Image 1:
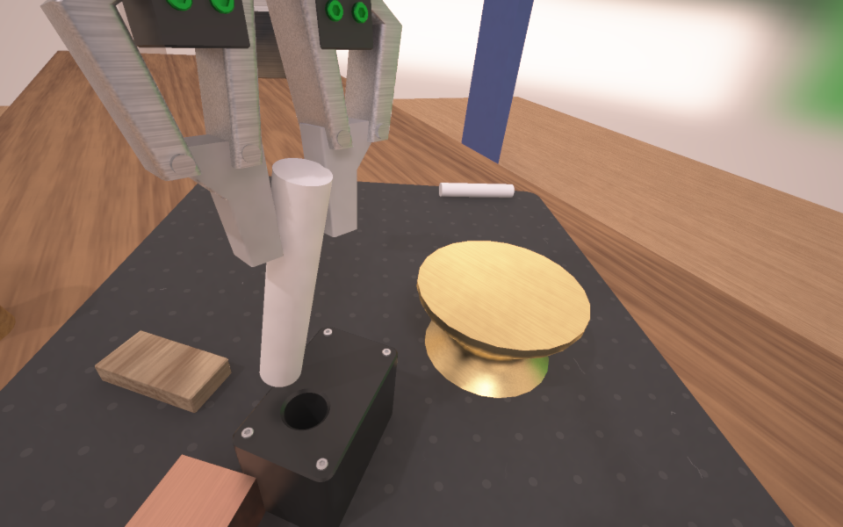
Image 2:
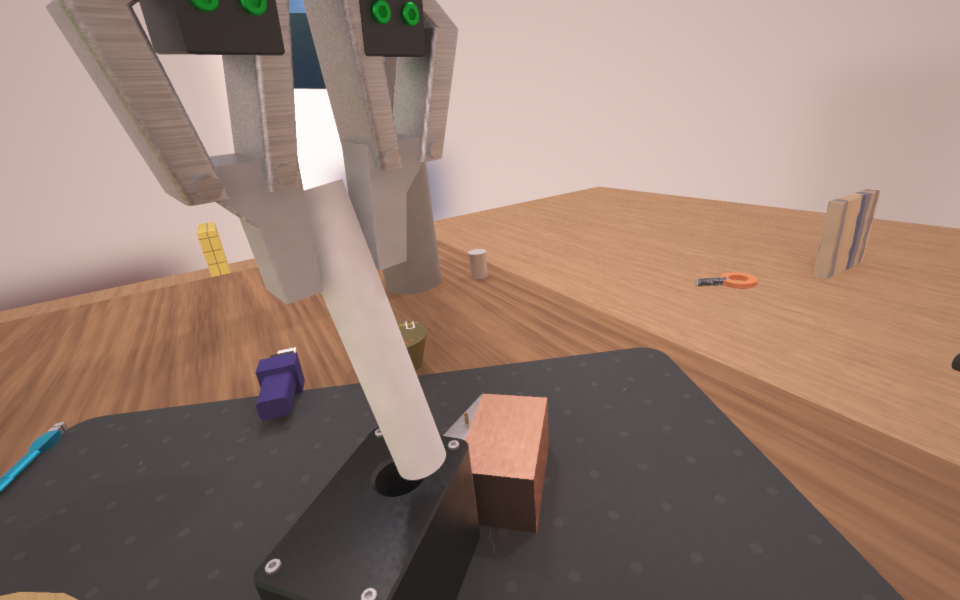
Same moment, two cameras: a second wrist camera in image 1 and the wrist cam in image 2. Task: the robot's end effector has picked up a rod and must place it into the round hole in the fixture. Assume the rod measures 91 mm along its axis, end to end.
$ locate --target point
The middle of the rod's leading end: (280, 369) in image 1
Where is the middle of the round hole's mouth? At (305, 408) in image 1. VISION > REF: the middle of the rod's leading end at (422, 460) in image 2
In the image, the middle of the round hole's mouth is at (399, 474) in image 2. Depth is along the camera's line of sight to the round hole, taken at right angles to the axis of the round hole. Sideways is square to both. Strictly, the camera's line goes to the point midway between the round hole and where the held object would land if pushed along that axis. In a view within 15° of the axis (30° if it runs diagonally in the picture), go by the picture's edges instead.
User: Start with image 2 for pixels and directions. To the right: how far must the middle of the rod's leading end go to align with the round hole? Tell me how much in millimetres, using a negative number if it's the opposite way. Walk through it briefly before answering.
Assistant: Tip at (422, 460), round hole at (399, 474)
Gap along the axis ≈ 13.0 mm
Pushed straight in, it lands at (427, 490)
Its miss has a component of 25.1 px to the right
Scale that way ≈ 2.96 px/mm
Offset = 25.1 / 2.96 = 8.5 mm
=> -8.5
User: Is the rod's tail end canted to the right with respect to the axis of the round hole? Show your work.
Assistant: Tip at (422, 460)
50 mm back along its center line: (368, 327)
If it were straight, that would be at (397, 324)
The difference has a component of 29.3 px to the left
At about 3.58 px/mm, that's 29.3 / 3.58 = 8.2 mm
Its tail end leans asin(8.2 / 50) = 9° that way, so its tip points to the right
=> no
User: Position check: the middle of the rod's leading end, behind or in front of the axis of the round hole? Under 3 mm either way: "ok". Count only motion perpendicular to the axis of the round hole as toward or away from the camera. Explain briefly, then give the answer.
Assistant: Image 2: tip at (422, 460), round hole at (399, 474)
Image 1: tip at (280, 369), round hole at (305, 408)
Let g be the gap along the axis, d the offset away from image 2's camera, and s the offset to the right in image 2
s ≈ 8.5 mm
In image 2 it looks 1.9 mm out along the axis: 0.74 g + 0.67 d - 0.02 s = 1.9
In image 1 it looks 17.1 mm out along the axis: 0.58 g - 0.81 d + 0.04 s = 17.1
Solving: g = 13.1 mm, d = -11.3 mm
=> in front
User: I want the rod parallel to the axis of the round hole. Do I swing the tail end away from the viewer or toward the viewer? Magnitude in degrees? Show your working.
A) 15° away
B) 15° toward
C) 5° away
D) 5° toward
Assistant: If it were straight, the rod would be seen about 49° from end-on
It's seen about 54° from end-on
Its tail end leans 54 - 49 = 5° away from the viewer, so its tip points toward the viewer
=> D
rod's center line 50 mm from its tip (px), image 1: (291, 280)
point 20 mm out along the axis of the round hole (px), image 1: (302, 377)
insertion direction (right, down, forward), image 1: [-0.10, 0.82, 0.56]
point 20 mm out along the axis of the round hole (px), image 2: (389, 429)
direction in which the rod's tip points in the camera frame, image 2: [0.27, 0.90, 0.34]
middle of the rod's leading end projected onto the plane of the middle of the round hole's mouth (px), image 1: (284, 389)
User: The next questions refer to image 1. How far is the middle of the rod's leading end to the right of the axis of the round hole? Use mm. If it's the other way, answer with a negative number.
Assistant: -7.5
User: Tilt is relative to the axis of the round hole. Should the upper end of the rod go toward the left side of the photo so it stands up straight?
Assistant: Yes
